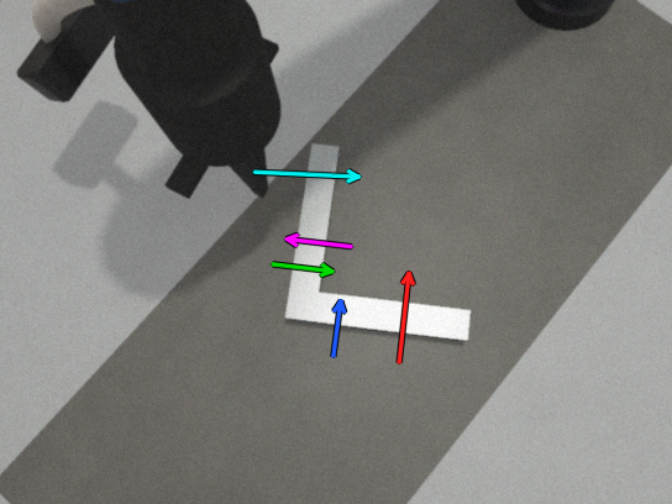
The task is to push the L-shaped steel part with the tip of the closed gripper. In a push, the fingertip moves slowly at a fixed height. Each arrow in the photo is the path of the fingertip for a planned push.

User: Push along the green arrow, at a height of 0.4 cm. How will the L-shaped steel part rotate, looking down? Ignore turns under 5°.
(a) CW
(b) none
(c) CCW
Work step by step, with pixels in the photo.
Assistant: The push goes from (273, 264) to (332, 271).
In the photo, it goes mostly right.
The center of mass is at (348, 269).
The push's line passes through the center of mass.
Pushing right, through the center of mass, slides it with almost no turn.
Answer: b
